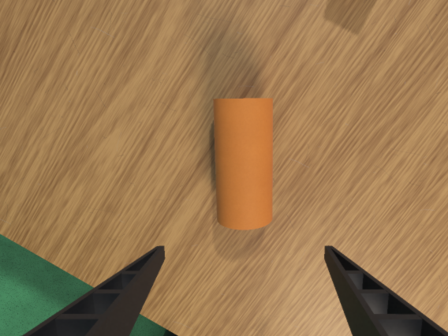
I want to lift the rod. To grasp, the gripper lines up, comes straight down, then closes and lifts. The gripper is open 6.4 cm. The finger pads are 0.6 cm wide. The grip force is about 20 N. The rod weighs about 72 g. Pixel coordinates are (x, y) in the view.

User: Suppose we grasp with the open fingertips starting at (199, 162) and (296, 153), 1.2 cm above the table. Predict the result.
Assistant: It's held firmly, and lifts cleanly.
